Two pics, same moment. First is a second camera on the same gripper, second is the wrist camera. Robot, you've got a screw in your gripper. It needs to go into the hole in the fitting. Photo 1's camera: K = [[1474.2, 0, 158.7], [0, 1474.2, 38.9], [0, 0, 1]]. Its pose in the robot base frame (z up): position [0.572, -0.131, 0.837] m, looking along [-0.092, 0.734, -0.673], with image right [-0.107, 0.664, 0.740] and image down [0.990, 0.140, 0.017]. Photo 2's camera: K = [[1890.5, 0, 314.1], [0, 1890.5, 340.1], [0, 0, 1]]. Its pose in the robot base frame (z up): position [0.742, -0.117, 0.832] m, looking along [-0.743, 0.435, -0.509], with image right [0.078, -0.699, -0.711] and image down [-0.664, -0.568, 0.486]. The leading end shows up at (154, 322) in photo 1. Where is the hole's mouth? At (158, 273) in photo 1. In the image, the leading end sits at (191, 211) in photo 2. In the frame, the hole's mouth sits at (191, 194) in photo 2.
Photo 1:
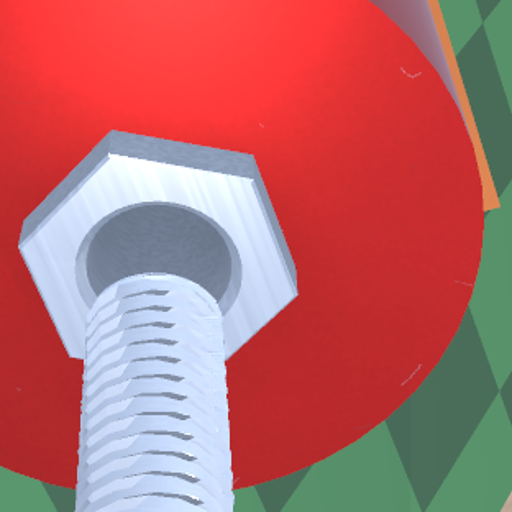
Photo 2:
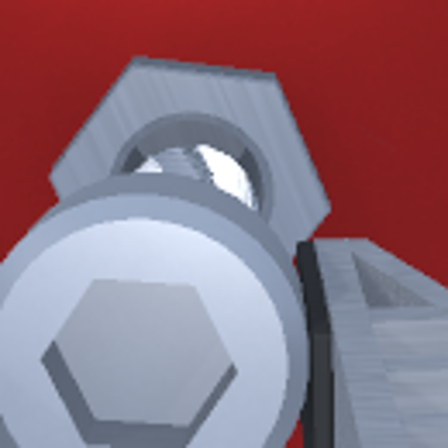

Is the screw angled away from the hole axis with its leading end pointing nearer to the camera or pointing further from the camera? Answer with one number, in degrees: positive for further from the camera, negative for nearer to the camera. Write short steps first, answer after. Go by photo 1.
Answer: If it were straight, the screw would be seen about 36° from end-on
It's seen about 42° from end-on
Its tail end leans 42 - 36 = 6° further from the camera, so its leading end points nearer to the camera
Answer: -6
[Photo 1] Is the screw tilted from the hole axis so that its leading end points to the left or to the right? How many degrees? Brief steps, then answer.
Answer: Leading end at (154, 322)
20 mm back along its center line: (154, 456)
If it were straight, that would be at (147, 441)
The difference has a component of 8.3 px to the right
At about 9.83 px/mm, that's 8.3 / 9.83 = 0.8 mm
Its tail end leans asin(0.8 / 20) = 2° that way, so its leading end points to the left
Answer: 2 deg left
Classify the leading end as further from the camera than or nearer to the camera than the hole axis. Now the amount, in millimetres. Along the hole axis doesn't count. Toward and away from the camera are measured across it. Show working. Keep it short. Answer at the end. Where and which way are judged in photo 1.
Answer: Photo 1: leading end at (154, 322), hole at (158, 273)
Photo 2: leading end at (191, 211), hole at (191, 194)
Let g be the gap along the axis, d the offset away from photo 1's camera, and s the offset to the right in photo 1
s ≈ 0.0 mm
In photo 1 it looks 5.6 mm out along the axis: 0.57 g + 0.82 d = 5.6
In photo 2 it looks 2.0 mm out along the axis: 0.23 g - 0.97 d + 0.02 s = 2.0
Solving: g = 9.5 mm, d = 0.2 mm
Answer: 0.2 mm further
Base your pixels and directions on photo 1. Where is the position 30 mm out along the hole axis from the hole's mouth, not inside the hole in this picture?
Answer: (147, 442)
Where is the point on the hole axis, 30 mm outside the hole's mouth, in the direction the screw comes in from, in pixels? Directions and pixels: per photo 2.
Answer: (190, 259)
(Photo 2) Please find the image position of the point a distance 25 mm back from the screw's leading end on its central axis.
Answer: (179, 245)
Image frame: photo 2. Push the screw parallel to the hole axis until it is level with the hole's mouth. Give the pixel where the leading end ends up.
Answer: (191, 193)
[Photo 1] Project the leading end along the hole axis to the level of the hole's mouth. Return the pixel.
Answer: (158, 274)
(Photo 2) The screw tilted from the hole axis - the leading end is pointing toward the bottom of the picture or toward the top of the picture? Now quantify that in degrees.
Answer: 6 deg down
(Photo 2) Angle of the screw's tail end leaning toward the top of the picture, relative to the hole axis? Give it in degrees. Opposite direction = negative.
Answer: 6
